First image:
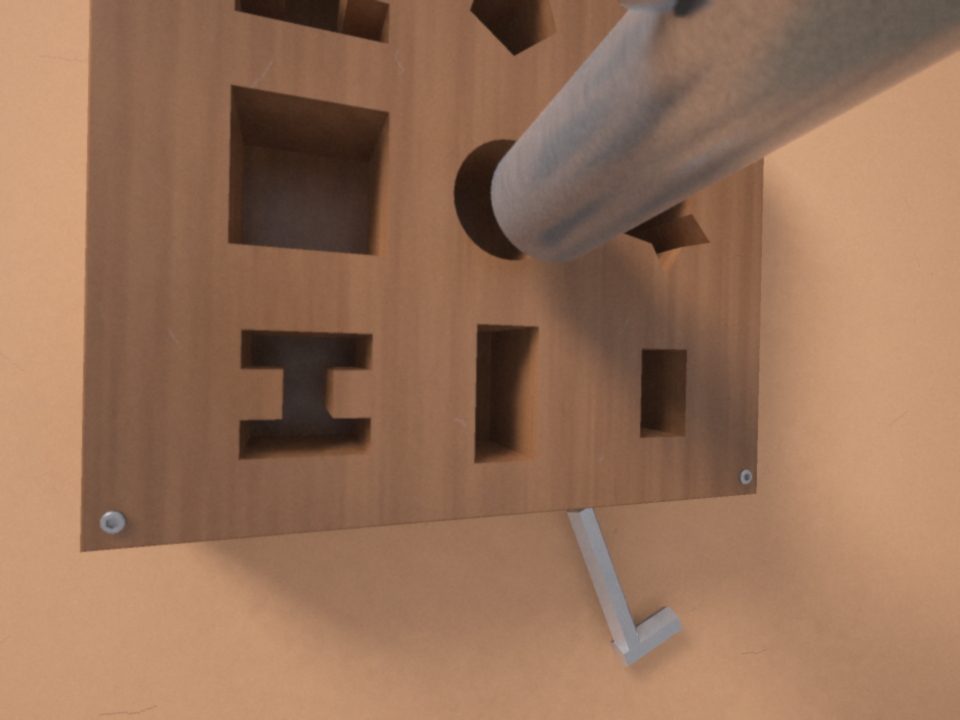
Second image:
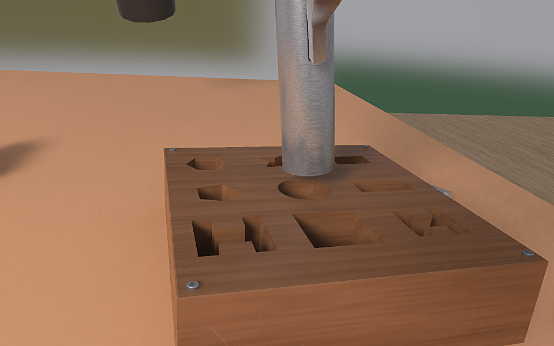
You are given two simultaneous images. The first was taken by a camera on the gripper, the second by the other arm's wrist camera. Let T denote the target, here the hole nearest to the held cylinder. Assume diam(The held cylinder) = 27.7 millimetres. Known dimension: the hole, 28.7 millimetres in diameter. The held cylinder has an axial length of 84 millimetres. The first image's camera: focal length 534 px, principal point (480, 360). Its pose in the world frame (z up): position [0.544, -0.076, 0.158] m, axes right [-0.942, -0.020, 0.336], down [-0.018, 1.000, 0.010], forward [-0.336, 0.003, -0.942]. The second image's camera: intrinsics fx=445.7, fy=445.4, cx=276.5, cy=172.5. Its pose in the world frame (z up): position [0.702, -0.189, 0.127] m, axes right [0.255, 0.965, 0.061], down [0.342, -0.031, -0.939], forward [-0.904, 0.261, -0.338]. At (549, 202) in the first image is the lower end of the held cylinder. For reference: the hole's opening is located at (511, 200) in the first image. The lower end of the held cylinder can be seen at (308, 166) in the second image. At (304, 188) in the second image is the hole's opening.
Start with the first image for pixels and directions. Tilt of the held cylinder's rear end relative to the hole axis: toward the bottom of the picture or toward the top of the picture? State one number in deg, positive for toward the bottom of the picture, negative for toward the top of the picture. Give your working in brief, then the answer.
Leading end at (549, 202)
50 mm back along its center line: (722, 62)
If it were straight, that would be at (720, 101)
The difference has a component of 41.3 px toward the top of the picture
At about 7.48 px/mm, that's 41.3 / 7.48 = 5.5 mm
Its rear end leans asin(5.5 / 50) = 6° that way, so its leading end points toward the bottom of the picture
Answer: -6
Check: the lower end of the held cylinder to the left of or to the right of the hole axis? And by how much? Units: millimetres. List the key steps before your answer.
Leading end at (549, 202), hole at (511, 200)
Gap along the axis ≈ 10.7 mm
Pushed straight in, it lands at (528, 214)
Its miss has a component of 17.8 px right
Scale that way ≈ 3.84 px/mm
Offset = 17.8 / 3.84 = 4.6 mm
Answer: 4.6 mm right
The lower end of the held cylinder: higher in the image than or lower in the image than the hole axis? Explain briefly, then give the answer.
Leading end at (549, 202), hole at (511, 200)
Gap along the axis ≈ 10.7 mm
Pushed straight in, it lands at (528, 214)
Its miss has a component of 12.1 px toward the bottom of the picture
Scale that way ≈ 4.18 px/mm
Offset = 12.1 / 4.18 = 2.9 mm
Answer: lower
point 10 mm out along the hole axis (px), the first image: (528, 187)
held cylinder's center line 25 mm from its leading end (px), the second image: (307, 121)
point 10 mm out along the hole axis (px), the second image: (306, 171)
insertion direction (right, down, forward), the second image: [-0.06, 0.94, 0.34]
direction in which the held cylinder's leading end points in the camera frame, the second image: [0.05, 0.93, 0.36]
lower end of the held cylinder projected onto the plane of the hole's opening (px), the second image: (306, 185)
